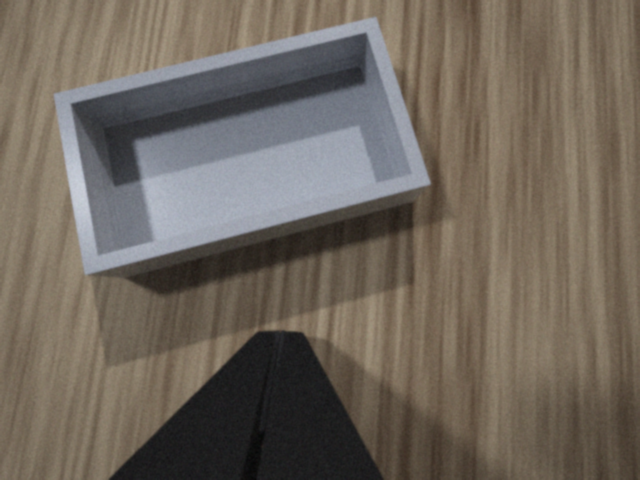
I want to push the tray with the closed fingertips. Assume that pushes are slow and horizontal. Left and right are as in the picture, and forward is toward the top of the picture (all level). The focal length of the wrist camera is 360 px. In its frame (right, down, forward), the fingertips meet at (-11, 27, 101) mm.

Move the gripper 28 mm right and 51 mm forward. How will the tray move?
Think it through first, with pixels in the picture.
The push goes from (281, 335) to (376, 160).
In the picture, it goes mostly up.
The center of mass is at (247, 155).
The push's line passes right of the center of mass.
Pushing up, right of the center of mass, turns it counterclockwise.
Answer: It slides, and turns counterclockwise by about 15° (seen from above).
